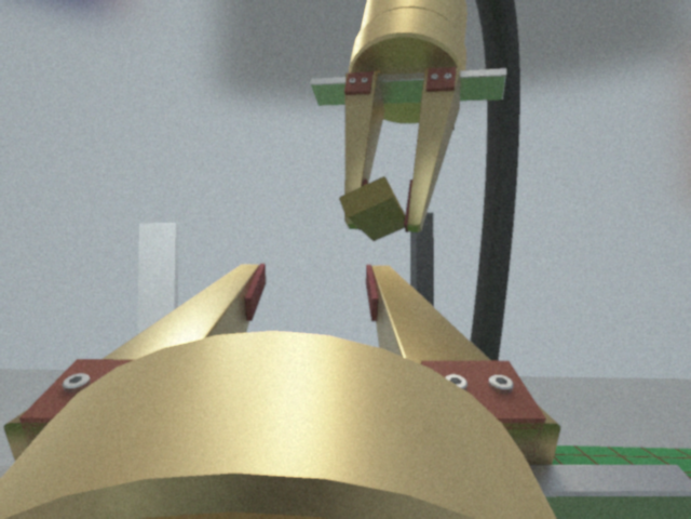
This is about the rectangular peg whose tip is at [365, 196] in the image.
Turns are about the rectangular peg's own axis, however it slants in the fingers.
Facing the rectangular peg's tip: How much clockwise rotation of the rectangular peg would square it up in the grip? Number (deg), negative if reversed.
+27

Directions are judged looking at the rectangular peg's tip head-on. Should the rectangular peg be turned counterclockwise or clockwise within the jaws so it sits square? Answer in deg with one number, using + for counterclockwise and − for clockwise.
-27

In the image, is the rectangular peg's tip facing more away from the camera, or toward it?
Toward
